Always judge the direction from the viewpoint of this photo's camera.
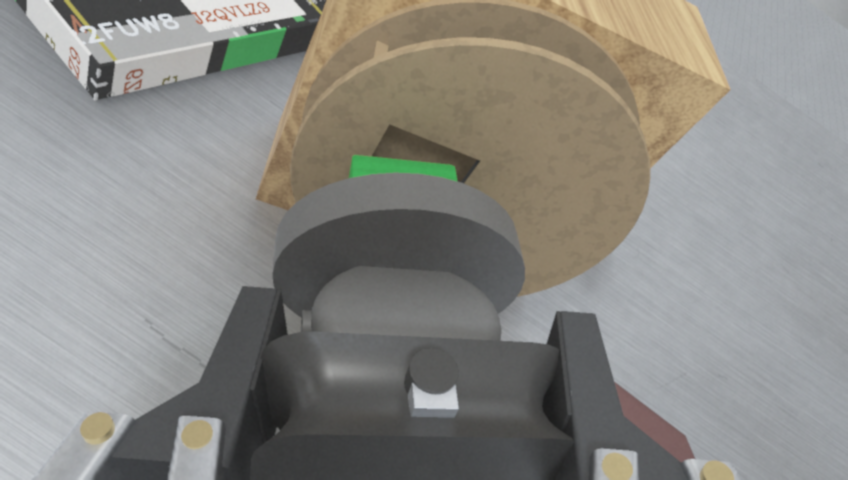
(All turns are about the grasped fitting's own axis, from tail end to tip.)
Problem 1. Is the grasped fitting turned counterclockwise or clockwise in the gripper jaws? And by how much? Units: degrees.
Clockwise, 9 degrees
